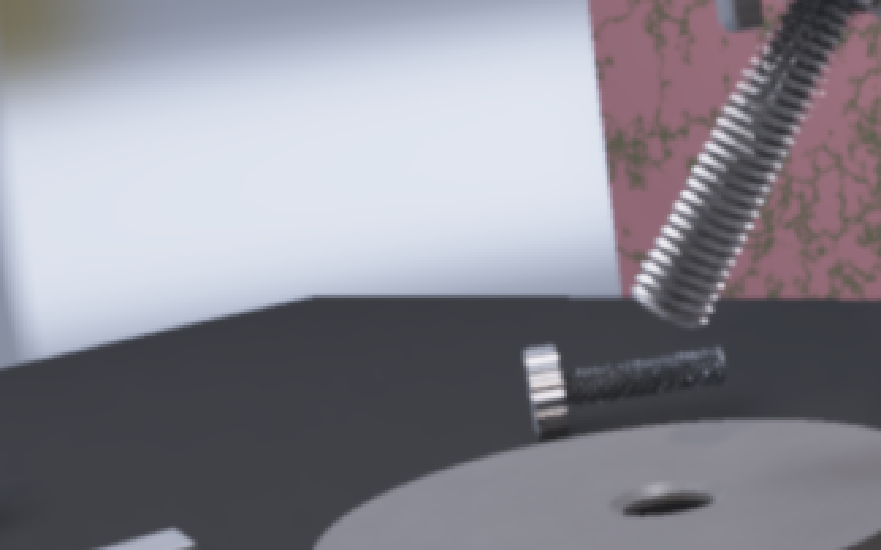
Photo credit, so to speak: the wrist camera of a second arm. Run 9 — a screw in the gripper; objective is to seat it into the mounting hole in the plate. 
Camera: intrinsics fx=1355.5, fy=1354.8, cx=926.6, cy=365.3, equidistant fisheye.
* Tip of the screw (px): (666, 309)
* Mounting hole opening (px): (667, 497)
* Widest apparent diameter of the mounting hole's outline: 92 px
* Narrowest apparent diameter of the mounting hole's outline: 25 px
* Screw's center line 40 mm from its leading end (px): (794, 60)
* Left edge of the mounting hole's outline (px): (622, 504)
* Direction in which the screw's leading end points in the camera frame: [-0.47, 0.87, 0.17]
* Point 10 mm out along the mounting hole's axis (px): (657, 430)
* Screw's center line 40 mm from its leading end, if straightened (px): (634, 32)
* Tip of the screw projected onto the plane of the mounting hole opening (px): (690, 484)

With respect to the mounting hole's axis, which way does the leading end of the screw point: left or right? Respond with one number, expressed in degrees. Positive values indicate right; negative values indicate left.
-33

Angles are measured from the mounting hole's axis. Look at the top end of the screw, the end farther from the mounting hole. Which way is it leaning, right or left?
Right

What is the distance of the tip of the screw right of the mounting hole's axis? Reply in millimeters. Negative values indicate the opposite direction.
3.6

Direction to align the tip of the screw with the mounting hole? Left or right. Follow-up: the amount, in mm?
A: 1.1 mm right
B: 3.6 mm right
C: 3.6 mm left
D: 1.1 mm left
C

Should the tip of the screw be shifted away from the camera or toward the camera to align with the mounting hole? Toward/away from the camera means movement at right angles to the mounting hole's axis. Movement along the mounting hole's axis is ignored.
Toward

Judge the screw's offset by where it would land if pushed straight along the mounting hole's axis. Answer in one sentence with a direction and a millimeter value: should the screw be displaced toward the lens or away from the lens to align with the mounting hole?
It should be displaced 5.7 mm toward the lens.
